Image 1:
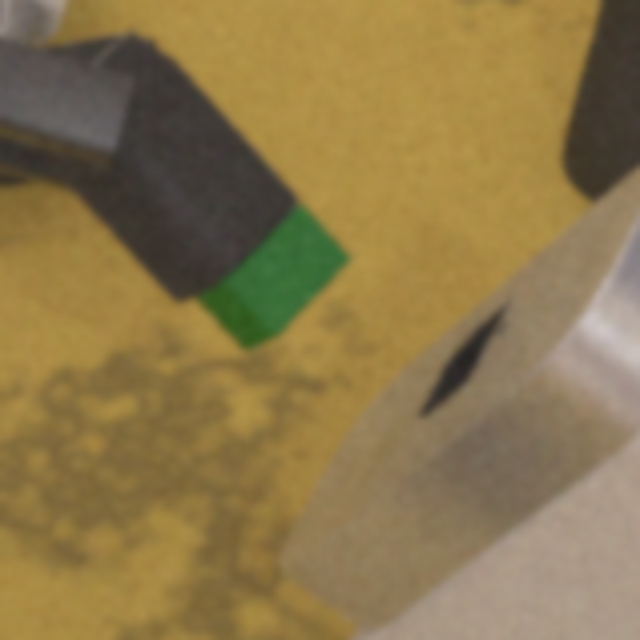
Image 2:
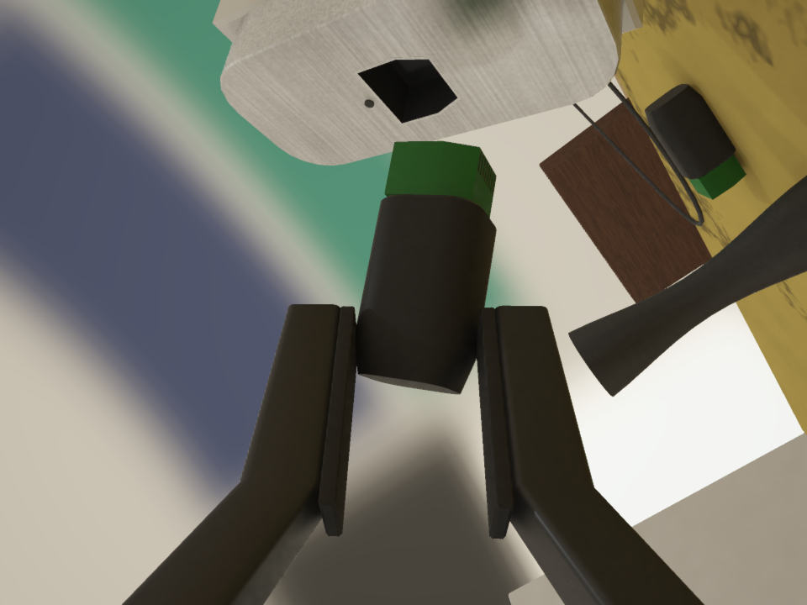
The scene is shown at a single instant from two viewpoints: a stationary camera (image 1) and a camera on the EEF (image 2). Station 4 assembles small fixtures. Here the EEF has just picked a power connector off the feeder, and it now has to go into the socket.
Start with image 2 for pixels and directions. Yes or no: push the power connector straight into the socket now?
No. Tilt the power connector's back end 11 deg to the near side, pivoting on its tip. Twist it 13 deg counterclockwise, as seen from its back end. Shift the power connector 9 mm left and 7 mm to the far side. Then slide it straight in.
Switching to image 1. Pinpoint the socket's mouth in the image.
(461, 364)
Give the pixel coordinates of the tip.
(291, 311)
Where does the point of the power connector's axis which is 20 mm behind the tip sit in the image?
(183, 191)
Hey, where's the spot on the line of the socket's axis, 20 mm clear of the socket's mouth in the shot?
(333, 267)
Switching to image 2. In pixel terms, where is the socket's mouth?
(411, 89)
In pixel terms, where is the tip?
(449, 161)
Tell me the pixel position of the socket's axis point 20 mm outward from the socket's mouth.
(393, 176)
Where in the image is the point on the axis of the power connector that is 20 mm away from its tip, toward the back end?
(429, 272)
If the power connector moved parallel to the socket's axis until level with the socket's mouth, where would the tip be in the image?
(463, 72)
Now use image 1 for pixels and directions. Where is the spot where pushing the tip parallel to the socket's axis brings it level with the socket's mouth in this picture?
(415, 403)
